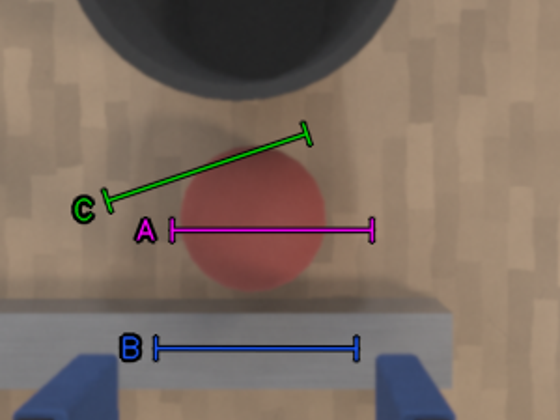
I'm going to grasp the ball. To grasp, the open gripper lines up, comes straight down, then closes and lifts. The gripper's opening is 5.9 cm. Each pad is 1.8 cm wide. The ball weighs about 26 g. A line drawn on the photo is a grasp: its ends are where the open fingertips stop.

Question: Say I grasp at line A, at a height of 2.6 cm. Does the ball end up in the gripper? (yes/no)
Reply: yes
